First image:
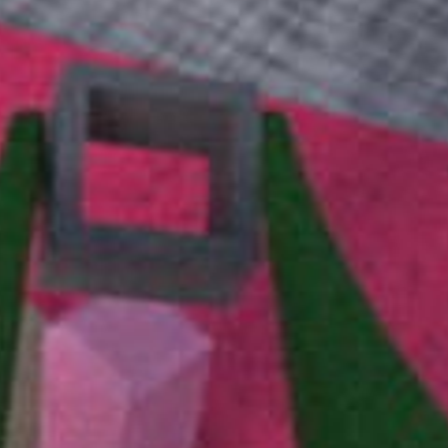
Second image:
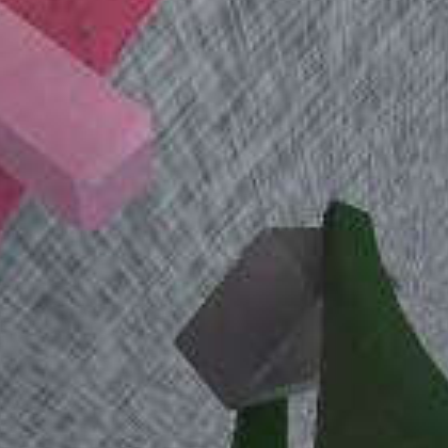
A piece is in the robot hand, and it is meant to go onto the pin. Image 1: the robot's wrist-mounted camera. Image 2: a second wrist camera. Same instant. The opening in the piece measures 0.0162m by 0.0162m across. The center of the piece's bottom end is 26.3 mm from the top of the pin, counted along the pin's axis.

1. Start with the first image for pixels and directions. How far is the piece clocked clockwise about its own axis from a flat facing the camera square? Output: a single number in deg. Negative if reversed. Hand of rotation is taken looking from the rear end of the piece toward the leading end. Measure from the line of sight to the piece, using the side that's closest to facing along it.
-20
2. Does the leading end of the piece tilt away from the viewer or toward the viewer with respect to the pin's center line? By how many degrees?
Away, 9°
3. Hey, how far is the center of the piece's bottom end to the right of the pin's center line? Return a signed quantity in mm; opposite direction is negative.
-0.8
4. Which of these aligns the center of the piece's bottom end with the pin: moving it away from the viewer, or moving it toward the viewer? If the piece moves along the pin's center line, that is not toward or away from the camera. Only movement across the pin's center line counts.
Away
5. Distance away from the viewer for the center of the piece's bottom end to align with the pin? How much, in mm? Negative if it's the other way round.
+1.0
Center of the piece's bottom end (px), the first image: (136, 211)
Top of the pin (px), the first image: (130, 328)
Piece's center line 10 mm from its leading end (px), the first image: (155, 170)
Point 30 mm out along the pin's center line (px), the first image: (147, 185)
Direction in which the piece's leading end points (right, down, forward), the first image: [-0.21, 0.49, 0.85]
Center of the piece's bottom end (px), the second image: (261, 282)
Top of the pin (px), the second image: (125, 181)
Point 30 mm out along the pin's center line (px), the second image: (281, 302)
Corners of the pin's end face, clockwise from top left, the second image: (96, 185), (150, 136), (152, 178), (101, 226)
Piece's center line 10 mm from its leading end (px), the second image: (305, 334)
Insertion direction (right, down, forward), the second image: [-0.77, -0.59, 0.25]
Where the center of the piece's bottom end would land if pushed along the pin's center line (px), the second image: (124, 177)
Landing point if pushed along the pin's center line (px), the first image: (122, 333)
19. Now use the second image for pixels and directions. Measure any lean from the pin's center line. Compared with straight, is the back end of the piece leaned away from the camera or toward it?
Toward the camera
